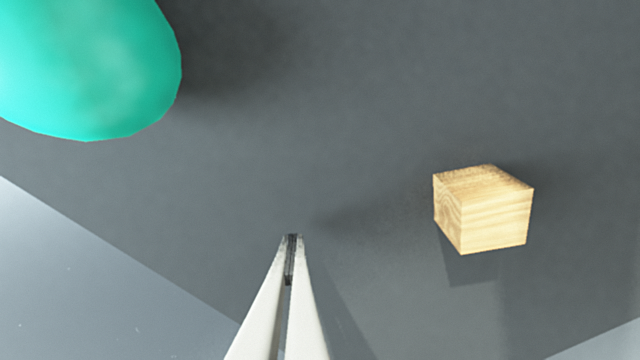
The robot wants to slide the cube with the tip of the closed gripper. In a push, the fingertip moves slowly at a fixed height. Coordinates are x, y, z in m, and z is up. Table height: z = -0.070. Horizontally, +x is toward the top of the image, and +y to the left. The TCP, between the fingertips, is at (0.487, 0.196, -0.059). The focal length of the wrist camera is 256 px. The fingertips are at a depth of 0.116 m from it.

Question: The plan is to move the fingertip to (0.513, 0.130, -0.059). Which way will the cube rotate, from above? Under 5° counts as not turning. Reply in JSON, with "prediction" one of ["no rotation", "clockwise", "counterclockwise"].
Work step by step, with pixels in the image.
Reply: The push goes from (293, 238) to (451, 187).
In the image, it goes mostly right.
The center of mass is at (476, 206).
The push's line passes above the center of mass.
Pushing right, above the center of mass, turns it clockwise.
Answer: {"prediction": "clockwise"}
